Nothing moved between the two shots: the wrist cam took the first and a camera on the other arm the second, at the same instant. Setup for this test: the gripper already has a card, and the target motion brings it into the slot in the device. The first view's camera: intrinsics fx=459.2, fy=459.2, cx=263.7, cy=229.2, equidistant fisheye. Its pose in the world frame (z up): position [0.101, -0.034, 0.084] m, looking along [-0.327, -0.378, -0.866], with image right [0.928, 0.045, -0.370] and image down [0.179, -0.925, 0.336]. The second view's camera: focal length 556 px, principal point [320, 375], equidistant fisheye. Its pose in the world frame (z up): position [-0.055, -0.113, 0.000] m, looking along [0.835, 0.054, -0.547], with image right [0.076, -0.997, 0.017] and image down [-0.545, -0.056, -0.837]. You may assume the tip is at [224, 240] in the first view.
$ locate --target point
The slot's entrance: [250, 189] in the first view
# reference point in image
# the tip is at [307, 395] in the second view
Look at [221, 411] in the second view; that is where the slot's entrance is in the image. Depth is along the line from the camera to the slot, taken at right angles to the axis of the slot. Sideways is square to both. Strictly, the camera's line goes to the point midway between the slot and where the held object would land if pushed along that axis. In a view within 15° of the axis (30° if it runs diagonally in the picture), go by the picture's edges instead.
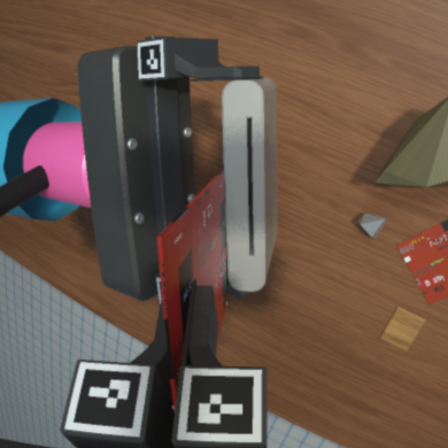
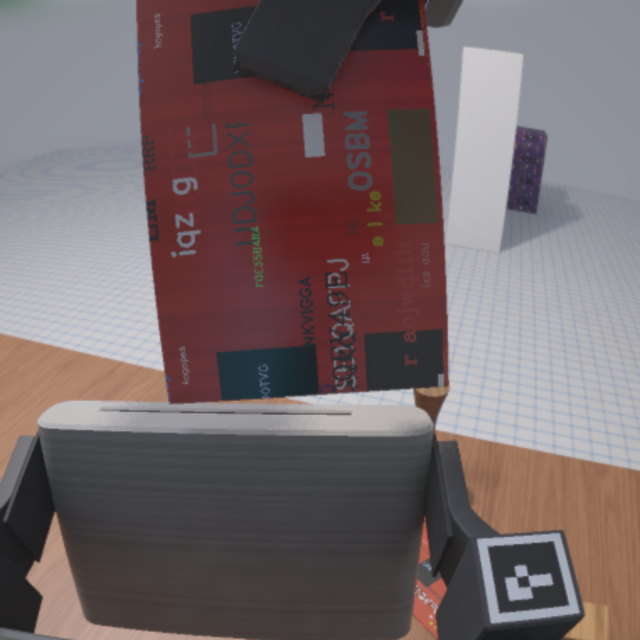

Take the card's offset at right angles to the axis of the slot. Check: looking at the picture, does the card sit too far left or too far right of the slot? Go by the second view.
Too far right
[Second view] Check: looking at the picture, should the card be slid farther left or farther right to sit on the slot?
Farther left
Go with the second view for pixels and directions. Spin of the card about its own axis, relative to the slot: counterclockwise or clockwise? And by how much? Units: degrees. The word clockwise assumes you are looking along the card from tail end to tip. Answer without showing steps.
0°
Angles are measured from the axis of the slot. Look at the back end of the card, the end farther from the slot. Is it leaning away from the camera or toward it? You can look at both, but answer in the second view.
Away
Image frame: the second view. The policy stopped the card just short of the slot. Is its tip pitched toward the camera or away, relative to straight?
Its tip is pitched toward the camera.
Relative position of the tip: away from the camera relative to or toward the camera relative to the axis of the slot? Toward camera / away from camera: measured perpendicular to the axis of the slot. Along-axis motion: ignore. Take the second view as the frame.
toward
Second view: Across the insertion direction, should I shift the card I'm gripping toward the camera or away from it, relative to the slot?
I should shift it away from the camera.
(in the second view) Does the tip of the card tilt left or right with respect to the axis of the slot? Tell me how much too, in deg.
right, 4°
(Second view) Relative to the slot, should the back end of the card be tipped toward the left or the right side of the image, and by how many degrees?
Toward the right side, 4 degrees
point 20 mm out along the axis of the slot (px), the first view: [241, 205]
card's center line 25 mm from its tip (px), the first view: [213, 262]
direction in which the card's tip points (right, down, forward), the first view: [0.05, -0.27, 0.96]
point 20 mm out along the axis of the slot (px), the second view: [217, 318]
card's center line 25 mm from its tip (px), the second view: [296, 262]
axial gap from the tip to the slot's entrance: 7.1 mm
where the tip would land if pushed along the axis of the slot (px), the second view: [307, 430]
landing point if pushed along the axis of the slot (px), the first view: [227, 234]
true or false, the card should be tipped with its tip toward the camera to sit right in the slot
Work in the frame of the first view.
true
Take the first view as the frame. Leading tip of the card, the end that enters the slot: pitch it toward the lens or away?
Toward the lens
